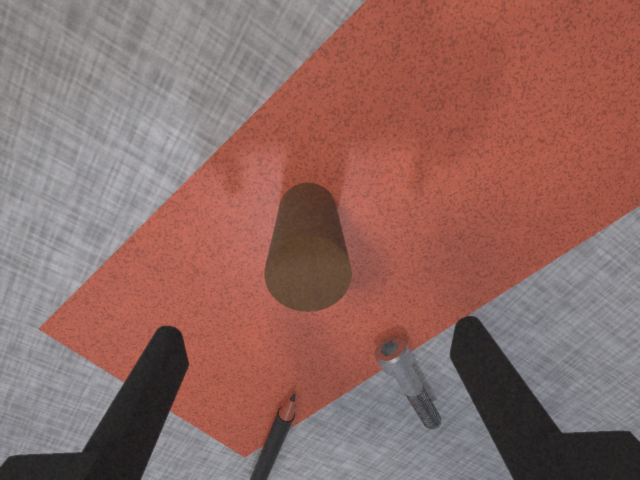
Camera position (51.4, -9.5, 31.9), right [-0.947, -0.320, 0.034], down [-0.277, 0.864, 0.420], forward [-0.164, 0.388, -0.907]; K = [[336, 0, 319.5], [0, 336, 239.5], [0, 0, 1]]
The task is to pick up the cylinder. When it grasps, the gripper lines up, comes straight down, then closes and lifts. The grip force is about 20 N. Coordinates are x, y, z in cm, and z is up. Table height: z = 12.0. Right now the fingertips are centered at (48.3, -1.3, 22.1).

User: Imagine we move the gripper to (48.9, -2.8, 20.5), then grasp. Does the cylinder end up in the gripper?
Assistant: No

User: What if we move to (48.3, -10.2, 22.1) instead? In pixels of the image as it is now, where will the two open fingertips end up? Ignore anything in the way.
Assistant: (243, 98) and (602, 93)

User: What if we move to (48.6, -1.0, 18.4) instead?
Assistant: (203, 294) and (410, 288)
